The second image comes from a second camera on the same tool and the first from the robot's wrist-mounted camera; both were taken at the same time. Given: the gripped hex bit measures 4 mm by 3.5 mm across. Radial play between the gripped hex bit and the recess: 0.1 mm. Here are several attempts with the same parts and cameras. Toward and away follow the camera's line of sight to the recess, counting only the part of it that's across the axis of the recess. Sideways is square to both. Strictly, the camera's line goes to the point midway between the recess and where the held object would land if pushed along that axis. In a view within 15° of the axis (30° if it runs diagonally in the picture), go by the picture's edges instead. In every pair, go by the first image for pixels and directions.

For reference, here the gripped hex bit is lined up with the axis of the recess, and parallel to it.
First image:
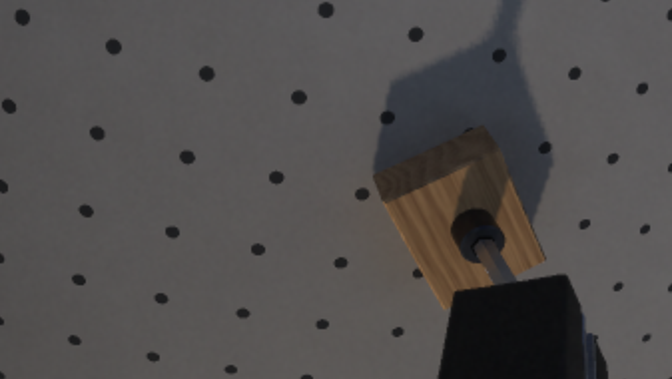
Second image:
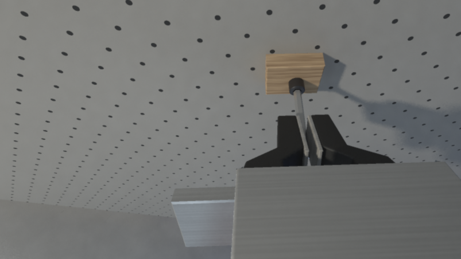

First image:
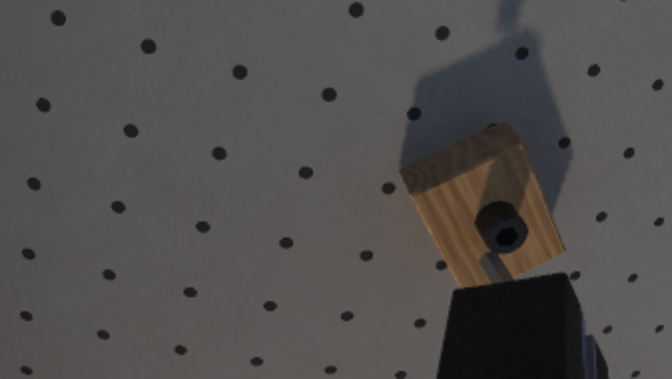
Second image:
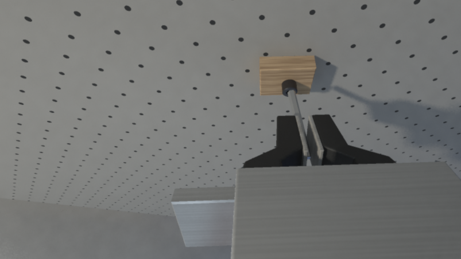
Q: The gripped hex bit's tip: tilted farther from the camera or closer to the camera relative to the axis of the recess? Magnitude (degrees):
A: Farther, 6°

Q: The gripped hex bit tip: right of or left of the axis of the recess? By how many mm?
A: Left, 4.8 mm
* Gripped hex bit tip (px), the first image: [489, 259]
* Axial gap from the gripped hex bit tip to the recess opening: 3.1 mm

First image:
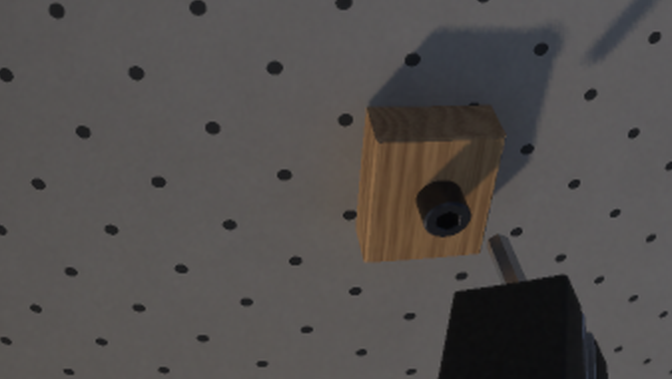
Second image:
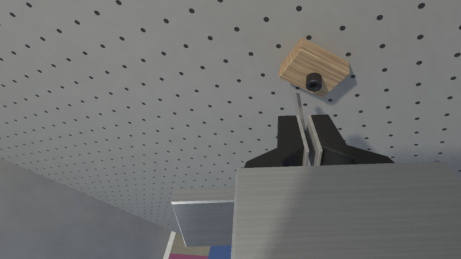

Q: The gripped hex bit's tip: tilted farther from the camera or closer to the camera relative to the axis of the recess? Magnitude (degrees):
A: Farther, 10°

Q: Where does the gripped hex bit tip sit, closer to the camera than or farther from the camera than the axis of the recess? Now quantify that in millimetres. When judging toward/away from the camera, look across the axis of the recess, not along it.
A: Farther, 7.9 mm

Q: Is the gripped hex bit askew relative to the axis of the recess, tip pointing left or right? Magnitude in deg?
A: Right, 2°

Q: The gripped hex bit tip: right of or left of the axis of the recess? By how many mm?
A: Right, 6.3 mm
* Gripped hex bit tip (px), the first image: [497, 241]
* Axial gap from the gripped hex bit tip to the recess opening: 1.3 mm

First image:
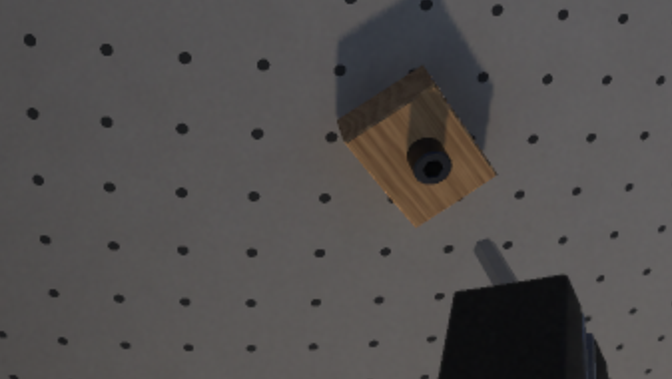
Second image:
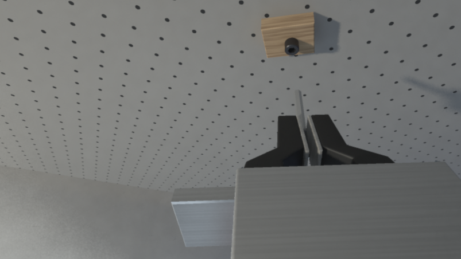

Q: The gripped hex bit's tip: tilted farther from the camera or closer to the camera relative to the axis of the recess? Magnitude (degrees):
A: Farther, 3°

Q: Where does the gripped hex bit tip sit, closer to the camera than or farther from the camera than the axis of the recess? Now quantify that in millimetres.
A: Closer, 1.9 mm

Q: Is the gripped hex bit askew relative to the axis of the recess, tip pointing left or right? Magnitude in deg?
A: 0°

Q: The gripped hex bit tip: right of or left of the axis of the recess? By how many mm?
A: Right, 1.1 mm
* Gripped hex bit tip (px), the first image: [483, 246]
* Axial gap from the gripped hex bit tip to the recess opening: 28.1 mm

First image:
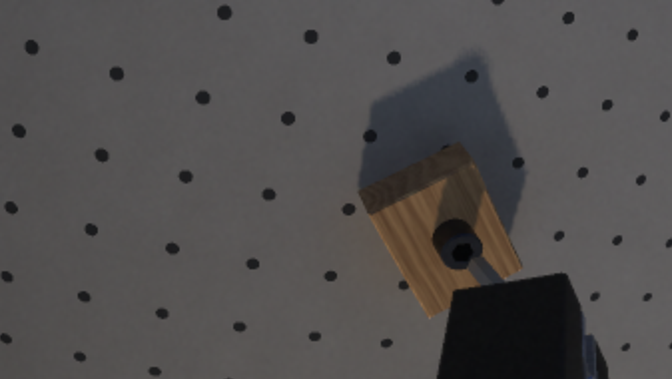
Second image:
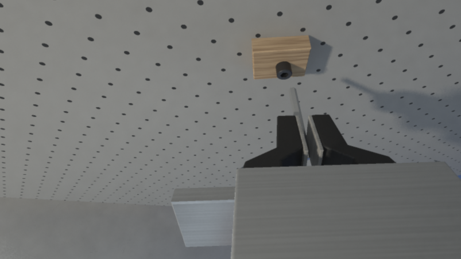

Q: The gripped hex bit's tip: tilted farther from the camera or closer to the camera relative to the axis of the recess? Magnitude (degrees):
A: Farther, 3°

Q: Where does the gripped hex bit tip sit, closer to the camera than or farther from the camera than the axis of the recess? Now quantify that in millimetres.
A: Closer, 2.8 mm

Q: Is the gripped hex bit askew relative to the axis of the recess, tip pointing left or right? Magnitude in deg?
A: Left, 3°

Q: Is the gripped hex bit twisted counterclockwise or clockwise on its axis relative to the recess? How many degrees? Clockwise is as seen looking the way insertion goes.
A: Counterclockwise, 10°
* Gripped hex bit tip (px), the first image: [477, 265]
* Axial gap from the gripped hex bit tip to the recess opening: 8.5 mm

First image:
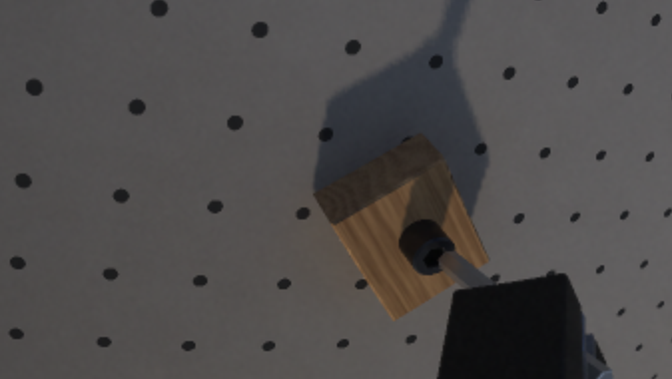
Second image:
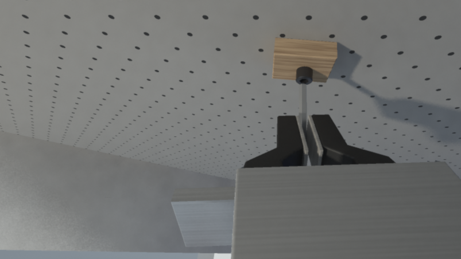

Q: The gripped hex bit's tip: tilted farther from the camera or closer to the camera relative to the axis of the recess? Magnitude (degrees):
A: Farther, 3°

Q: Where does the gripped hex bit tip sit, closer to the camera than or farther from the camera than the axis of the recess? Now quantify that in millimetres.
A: Farther, 0.6 mm

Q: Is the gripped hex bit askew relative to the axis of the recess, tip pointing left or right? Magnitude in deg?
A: Left, 8°

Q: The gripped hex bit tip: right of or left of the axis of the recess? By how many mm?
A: Right, 1.4 mm
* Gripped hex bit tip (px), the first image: [446, 259]
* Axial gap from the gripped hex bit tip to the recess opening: 1.2 mm
